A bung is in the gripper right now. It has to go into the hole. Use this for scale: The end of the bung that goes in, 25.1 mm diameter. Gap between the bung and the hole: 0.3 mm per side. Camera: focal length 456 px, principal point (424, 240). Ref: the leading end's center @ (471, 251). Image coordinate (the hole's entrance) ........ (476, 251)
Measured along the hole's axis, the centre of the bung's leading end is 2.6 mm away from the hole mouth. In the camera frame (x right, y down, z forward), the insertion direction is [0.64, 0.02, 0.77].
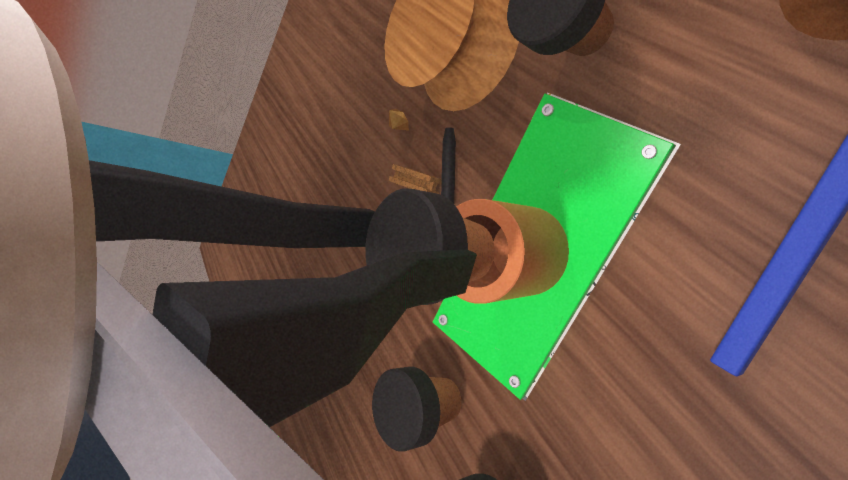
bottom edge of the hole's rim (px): (476, 287)
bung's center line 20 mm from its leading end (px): (430, 248)
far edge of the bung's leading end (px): (450, 252)
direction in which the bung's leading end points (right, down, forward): [0.73, 0.07, 0.68]
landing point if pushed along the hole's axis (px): (475, 251)

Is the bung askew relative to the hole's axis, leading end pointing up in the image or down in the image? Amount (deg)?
3 degrees down

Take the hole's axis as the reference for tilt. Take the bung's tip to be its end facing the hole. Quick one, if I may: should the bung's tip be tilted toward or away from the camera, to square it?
Away
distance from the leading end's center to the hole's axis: 0.2 mm
